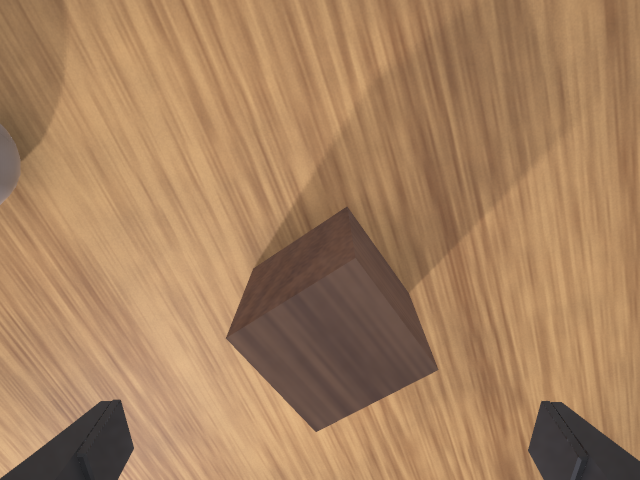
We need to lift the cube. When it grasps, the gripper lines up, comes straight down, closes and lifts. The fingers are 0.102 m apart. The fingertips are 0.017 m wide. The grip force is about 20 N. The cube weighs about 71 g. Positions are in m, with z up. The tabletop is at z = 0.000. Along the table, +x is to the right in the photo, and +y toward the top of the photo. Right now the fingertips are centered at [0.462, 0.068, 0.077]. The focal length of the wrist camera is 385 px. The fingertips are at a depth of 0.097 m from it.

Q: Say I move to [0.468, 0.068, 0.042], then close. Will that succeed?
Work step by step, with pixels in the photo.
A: Open fingertips: [197, 338] and [500, 338]
Their height above the table: 0.042 m
Way in: clear.
The fingers overlap it by 0.007 m from their tips.
Width at the pads: 0.067 m
Once gripped, the pads press on it about 10° from head-on.
Weight: about 71 g
Center of mass: [332, 311], 0.002 m horizontally from the middle of where it's gripped
The pads can hold that.
Answer: Yes.

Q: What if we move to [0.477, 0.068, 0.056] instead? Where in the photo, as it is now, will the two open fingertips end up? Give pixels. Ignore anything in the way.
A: [212, 368] and [551, 368]

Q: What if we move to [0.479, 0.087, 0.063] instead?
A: [204, 330] and [587, 330]

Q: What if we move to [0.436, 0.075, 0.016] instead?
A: [136, 283] and [394, 282]

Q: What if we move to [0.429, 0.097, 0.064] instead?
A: [6, 300] and [402, 299]

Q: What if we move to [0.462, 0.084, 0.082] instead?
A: [106, 387] and [558, 388]
